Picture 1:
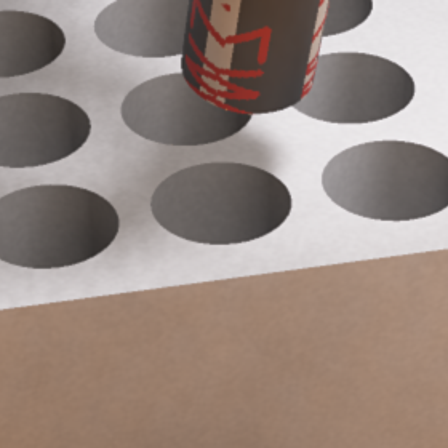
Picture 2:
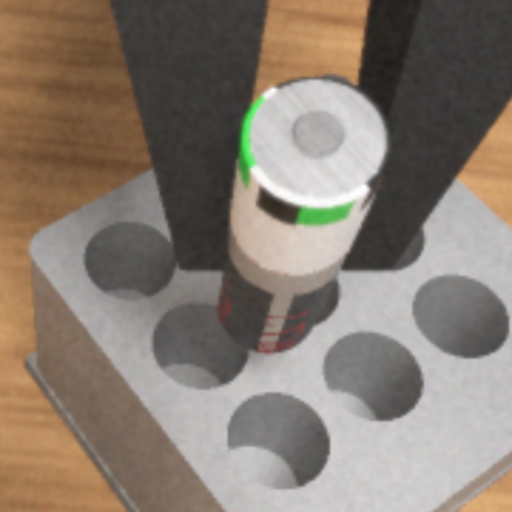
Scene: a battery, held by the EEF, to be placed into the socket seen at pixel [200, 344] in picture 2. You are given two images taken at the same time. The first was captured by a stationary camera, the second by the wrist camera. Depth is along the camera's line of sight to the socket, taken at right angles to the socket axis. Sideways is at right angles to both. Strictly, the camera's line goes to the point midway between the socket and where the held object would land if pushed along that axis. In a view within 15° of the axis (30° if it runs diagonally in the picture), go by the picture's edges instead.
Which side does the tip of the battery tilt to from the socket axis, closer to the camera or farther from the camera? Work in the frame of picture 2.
Farther

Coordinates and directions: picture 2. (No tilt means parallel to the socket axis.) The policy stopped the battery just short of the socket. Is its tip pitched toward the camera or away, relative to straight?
Its tip is pitched away from the camera.

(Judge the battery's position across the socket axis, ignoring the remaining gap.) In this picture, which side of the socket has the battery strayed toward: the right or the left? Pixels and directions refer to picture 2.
It has strayed toward the right.

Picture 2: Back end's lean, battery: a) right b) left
b

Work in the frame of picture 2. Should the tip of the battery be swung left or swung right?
It should be swung left.

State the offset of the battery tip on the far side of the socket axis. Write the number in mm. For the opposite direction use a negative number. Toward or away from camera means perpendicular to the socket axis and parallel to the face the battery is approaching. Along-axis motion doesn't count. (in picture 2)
3

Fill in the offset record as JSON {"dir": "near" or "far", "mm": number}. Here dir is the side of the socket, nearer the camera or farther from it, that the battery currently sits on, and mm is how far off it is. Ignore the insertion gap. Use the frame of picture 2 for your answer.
{"dir": "far", "mm": 3}
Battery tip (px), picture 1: (247, 70)
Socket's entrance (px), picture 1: (221, 202)
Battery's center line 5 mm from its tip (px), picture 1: (253, 34)
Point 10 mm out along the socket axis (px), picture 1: (220, 124)
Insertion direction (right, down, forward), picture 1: [0.05, 0.76, 0.65]
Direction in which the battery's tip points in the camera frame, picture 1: [-0.06, 0.65, 0.76]
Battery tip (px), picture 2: (266, 307)
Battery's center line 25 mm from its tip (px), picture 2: (286, 239)
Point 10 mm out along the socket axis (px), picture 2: (208, 314)
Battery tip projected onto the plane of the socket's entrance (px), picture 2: (253, 343)
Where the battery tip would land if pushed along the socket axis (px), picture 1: (246, 160)
